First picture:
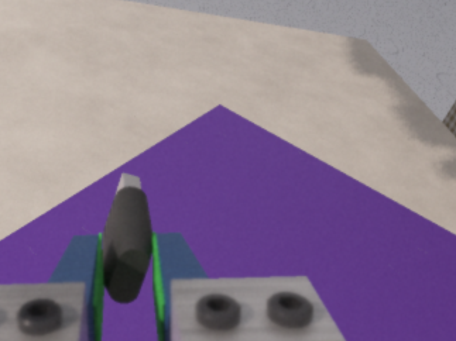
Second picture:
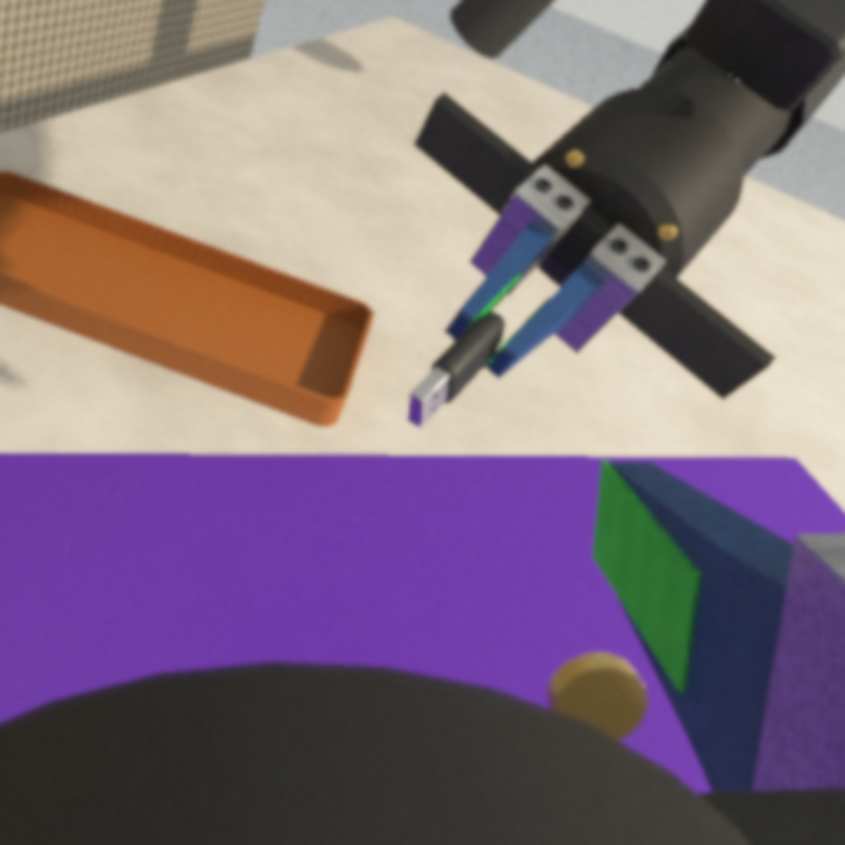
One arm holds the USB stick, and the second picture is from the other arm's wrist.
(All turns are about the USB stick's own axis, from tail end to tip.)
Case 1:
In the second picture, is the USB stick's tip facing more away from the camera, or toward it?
Toward
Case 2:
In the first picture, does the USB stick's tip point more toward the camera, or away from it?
Away
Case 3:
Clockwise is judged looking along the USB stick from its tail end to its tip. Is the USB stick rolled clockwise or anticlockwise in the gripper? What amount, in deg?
18.9° clockwise
